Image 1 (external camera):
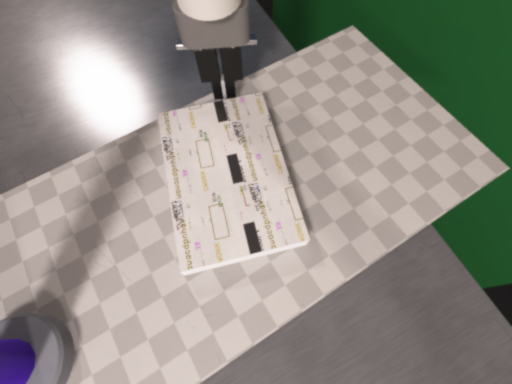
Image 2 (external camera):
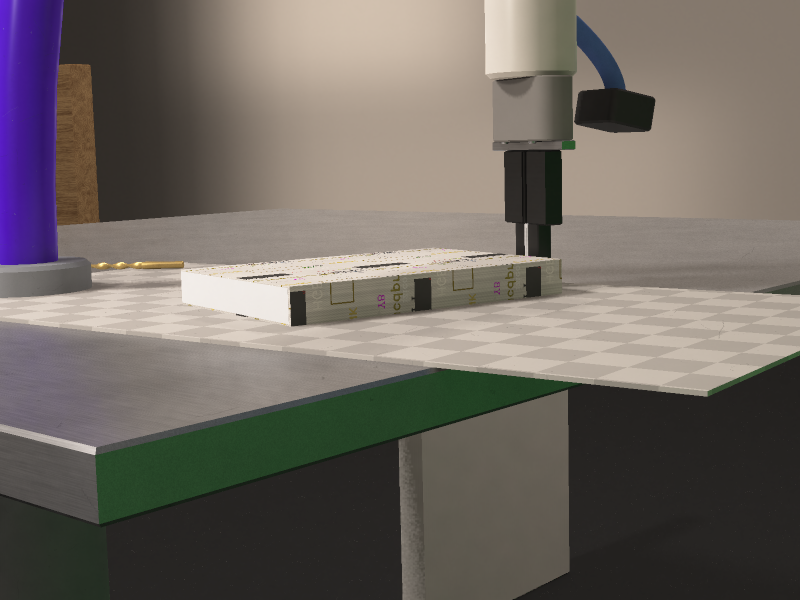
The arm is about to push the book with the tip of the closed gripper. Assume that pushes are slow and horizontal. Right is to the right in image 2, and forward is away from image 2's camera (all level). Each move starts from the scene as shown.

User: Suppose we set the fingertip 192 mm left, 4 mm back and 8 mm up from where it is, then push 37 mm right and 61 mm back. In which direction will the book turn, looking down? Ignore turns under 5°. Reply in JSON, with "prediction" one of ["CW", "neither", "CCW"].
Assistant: {"prediction": "CCW"}

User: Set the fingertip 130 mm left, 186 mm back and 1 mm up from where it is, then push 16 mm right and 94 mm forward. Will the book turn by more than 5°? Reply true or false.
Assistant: true

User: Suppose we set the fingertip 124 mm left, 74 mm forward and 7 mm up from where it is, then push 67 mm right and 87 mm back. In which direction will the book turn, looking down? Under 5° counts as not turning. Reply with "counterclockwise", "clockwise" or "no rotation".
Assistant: clockwise

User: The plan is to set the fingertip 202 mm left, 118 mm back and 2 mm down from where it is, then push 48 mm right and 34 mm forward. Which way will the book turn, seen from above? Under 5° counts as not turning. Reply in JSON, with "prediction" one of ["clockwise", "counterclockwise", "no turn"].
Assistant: {"prediction": "no turn"}

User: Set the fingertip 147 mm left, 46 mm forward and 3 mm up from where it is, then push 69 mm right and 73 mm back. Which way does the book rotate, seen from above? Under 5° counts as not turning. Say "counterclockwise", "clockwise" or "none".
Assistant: clockwise

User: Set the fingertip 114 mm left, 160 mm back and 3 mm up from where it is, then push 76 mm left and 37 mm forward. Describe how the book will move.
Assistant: It slides, and turns clockwise by about 30° (seen from above).

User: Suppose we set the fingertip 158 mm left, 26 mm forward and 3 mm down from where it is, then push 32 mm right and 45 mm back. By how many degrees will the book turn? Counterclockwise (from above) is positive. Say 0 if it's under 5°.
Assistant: 0

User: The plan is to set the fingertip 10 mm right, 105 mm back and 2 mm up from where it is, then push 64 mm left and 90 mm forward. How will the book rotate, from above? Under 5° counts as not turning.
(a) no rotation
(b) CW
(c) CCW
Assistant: c

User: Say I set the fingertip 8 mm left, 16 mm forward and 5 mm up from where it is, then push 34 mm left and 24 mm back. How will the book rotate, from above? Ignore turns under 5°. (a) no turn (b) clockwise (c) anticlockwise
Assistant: a

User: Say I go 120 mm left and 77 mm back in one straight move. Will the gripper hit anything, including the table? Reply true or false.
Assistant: true

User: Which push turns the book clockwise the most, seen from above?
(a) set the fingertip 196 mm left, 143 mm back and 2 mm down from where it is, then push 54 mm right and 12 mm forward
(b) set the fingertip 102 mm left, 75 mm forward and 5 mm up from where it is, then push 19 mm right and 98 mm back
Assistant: (b)
